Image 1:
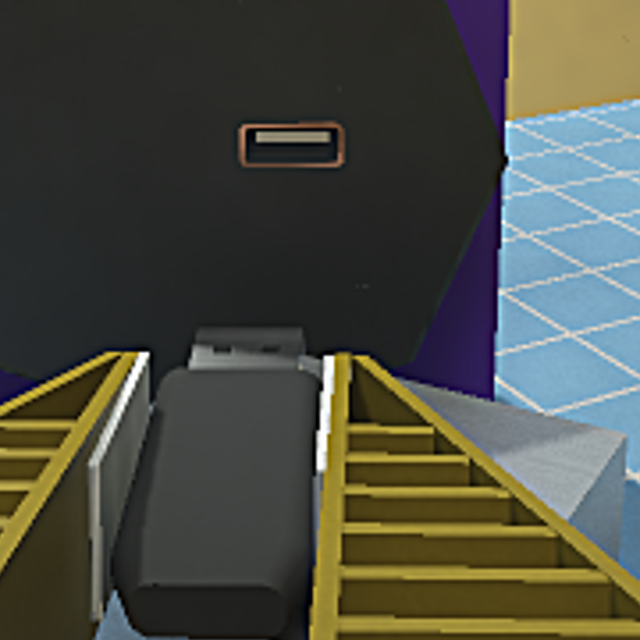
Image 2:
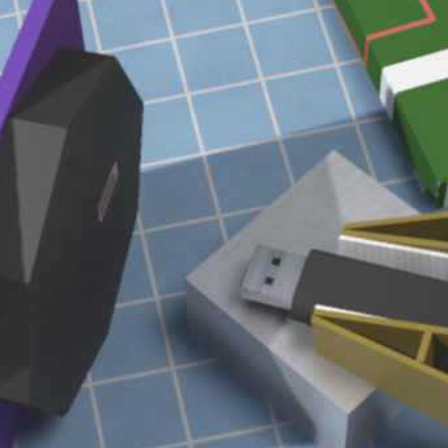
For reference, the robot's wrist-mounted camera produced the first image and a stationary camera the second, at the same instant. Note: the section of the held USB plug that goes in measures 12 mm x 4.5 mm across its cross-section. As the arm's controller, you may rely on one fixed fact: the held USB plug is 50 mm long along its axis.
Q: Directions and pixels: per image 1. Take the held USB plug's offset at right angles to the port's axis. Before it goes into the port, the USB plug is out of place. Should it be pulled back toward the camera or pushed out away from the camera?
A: Pulled back

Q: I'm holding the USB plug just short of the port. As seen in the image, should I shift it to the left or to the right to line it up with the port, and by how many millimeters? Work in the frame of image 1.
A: To the right, 4 mm

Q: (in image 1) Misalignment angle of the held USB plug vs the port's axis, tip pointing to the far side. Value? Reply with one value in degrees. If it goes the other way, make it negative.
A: 0

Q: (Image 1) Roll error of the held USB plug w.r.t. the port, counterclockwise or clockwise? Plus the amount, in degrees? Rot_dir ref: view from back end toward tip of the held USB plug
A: 0 degrees

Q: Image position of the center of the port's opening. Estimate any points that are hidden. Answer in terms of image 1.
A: (291, 145)

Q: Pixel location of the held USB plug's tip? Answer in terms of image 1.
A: (250, 346)

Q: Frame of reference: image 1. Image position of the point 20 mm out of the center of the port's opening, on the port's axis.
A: (292, 197)

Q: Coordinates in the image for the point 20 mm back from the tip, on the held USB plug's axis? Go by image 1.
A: (236, 433)

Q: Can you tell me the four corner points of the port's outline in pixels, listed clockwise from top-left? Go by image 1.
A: (244, 128), (338, 127), (338, 162), (245, 163)

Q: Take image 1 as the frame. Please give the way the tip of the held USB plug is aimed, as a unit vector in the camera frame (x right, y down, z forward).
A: [0.00, -0.31, 0.95]

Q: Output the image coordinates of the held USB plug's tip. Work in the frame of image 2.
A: (248, 270)

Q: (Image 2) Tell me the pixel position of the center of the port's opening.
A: (107, 191)

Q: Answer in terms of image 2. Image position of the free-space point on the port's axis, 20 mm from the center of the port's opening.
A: (194, 208)

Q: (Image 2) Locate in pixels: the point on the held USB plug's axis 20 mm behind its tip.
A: (335, 292)

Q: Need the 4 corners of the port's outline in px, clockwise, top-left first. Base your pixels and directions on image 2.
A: (115, 163), (116, 176), (100, 220), (98, 207)

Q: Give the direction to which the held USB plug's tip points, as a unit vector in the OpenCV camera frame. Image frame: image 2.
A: [-0.93, -0.25, 0.29]

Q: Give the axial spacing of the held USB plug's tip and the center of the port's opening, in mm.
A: 33 mm

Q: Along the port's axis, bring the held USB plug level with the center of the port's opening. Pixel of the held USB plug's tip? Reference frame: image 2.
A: (106, 241)

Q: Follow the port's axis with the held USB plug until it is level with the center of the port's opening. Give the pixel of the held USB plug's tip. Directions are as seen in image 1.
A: (256, 238)
